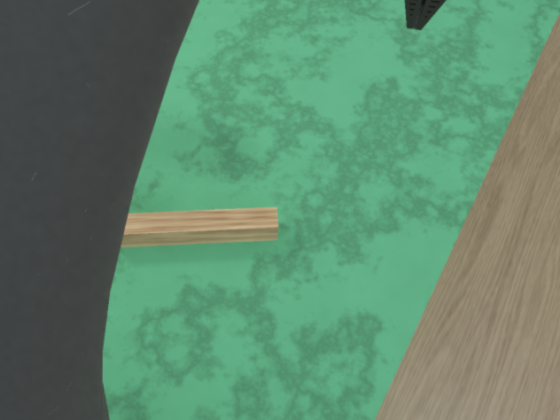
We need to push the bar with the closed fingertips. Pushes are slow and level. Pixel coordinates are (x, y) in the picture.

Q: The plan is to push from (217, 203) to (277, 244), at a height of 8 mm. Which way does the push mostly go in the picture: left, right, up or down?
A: right

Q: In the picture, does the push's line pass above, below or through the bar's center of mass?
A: Above it

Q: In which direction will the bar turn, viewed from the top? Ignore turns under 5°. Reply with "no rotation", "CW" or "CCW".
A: CW
